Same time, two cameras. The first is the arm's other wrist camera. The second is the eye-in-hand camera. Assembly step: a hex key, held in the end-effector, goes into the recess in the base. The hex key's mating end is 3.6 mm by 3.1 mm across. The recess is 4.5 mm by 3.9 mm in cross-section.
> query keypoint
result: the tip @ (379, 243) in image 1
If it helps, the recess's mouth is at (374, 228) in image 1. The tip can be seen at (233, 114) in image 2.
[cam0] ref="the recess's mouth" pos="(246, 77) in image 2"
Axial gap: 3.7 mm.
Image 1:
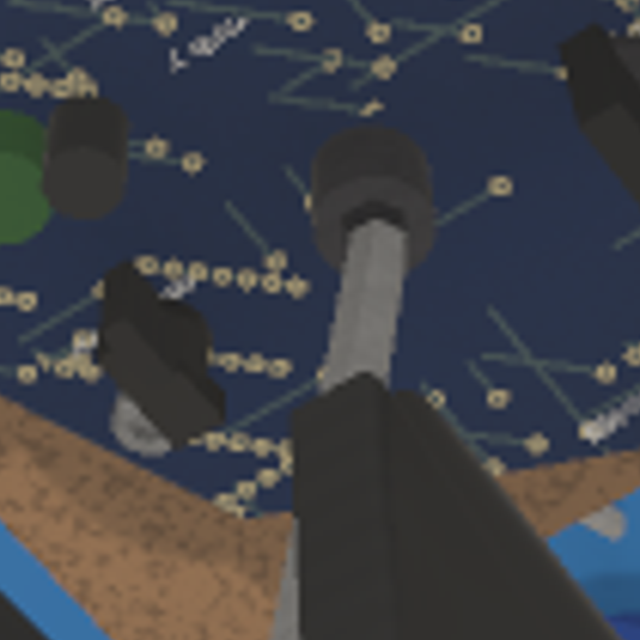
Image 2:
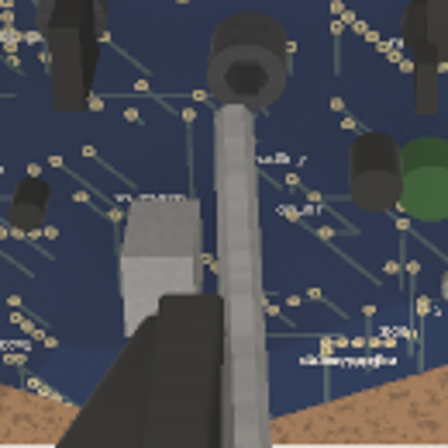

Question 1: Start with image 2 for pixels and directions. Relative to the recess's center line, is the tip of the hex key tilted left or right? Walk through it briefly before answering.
Tip at (233, 114)
30 mm back along its center line: (246, 417)
If it were straight, that would be at (206, 376)
The difference has a component of 43.8 px right
At about 13.26 px/mm, that's 43.8 / 13.26 = 3.3 mm
Its back end leans asin(3.3 / 30) = 6° that way, so its tip points left
Answer: left
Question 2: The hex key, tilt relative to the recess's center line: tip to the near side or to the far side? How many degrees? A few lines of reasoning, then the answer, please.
If it were straight, the hex key would be seen about 38° from end-on
It's seen about 47° from end-on
Its back end leans 47 - 38 = 9° to the far side, so its tip points to the near side
Answer: 9° to the near side
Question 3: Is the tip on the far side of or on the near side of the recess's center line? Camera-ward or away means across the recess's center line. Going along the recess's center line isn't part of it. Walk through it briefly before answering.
Image 2: tip at (233, 114), recess at (246, 77)
Image 1: tip at (379, 243), recess at (374, 228)
Let g be the gap along the axis, d the offset away from image 2's camera, and s the offset to the right in image 2
s ≈ -0.9 mm
In image 2 it looks 3.4 mm out along the axis: 0.6 g + 0.8 d = 3.4
In image 1 it looks 0.8 mm out along the axis: 0.6 g - 0.73 d + 0.32 s = 0.8
Solving: g = 3.7 mm, d = 1.5 mm
Answer: far side
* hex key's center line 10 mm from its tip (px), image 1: (361, 344)
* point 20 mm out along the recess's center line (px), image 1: (398, 465)
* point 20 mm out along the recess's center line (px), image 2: (232, 228)
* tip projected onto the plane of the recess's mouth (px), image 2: (236, 90)
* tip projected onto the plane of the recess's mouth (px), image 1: (375, 205)
